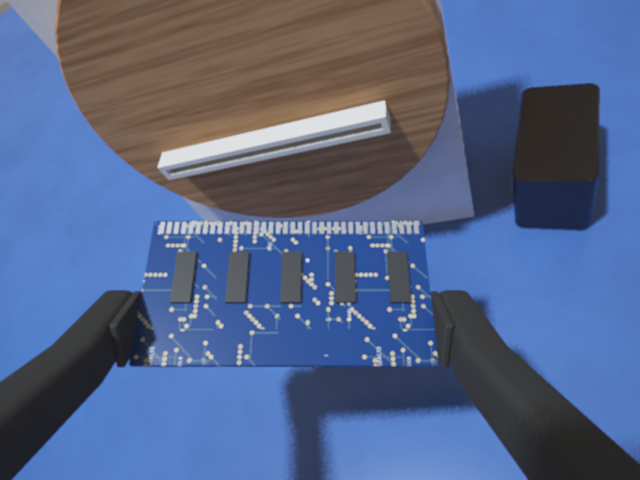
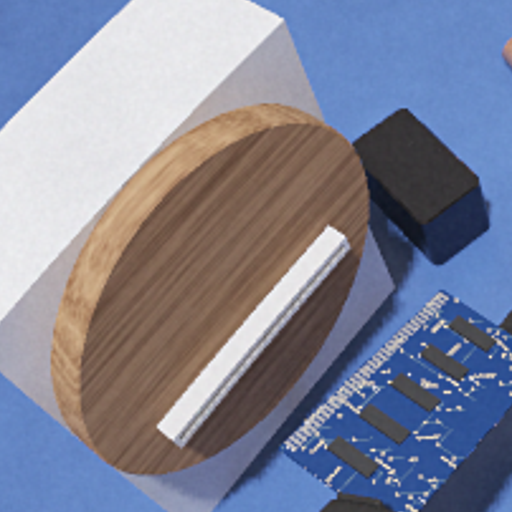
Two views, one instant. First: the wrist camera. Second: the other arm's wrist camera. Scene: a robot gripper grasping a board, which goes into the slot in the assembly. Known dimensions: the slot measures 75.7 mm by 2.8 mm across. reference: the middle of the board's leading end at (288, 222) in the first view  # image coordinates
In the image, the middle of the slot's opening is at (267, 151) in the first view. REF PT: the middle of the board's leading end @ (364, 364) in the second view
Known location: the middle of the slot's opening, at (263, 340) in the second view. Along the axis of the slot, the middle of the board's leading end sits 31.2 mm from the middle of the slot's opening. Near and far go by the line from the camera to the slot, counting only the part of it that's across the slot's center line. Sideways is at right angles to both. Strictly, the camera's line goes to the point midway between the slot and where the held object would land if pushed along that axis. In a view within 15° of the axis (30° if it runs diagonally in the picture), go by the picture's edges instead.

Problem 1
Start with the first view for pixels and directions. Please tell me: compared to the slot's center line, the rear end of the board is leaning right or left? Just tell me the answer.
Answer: right
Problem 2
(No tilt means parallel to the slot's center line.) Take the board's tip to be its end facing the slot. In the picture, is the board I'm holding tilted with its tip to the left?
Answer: Yes
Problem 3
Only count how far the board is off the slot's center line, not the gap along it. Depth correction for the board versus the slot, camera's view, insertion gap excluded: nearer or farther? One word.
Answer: farther
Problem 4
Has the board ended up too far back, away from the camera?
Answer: No
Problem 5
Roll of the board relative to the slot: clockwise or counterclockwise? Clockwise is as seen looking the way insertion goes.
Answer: clockwise
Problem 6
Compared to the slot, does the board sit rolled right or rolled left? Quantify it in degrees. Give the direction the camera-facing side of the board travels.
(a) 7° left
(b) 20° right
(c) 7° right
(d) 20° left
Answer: b
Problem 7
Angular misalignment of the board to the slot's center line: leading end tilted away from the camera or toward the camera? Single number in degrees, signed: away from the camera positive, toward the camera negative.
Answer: -6
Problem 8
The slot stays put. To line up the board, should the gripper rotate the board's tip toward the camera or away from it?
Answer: Rotate the tip 6° away from the camera.
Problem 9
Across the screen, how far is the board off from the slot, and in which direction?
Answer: 9.2 mm to the right
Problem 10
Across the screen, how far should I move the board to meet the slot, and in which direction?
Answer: 9.2 mm to the left
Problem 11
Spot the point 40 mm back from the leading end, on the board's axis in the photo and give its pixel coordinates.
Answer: (283, 366)
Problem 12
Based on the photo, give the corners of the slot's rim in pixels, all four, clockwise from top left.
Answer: (166, 170), (379, 123), (381, 129), (171, 175)
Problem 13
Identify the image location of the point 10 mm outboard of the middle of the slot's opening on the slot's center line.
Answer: (263, 174)
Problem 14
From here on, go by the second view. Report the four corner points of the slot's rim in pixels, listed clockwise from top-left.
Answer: (341, 245), (344, 250), (184, 439), (180, 436)
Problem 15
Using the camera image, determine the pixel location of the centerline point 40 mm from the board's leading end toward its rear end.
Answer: (478, 443)
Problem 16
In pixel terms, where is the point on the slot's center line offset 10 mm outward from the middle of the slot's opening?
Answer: (287, 358)
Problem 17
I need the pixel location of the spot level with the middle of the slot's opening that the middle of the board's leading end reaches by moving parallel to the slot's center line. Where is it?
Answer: (286, 310)
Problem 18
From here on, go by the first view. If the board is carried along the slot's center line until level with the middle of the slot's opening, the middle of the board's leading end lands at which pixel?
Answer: (297, 141)
